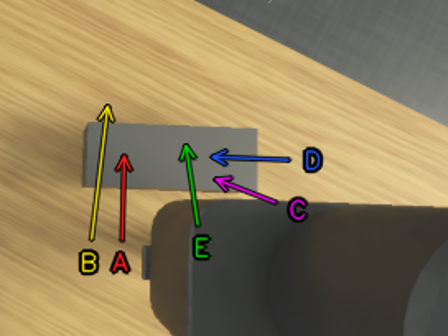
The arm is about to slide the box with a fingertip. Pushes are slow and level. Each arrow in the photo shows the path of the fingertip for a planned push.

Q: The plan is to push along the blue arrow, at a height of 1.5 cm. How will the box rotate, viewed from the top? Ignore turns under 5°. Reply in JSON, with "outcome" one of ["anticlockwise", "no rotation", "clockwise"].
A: {"outcome": "no rotation"}

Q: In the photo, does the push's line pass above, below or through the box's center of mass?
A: Through it

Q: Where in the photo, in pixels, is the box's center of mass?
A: (164, 159)

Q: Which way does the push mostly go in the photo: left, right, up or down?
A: left
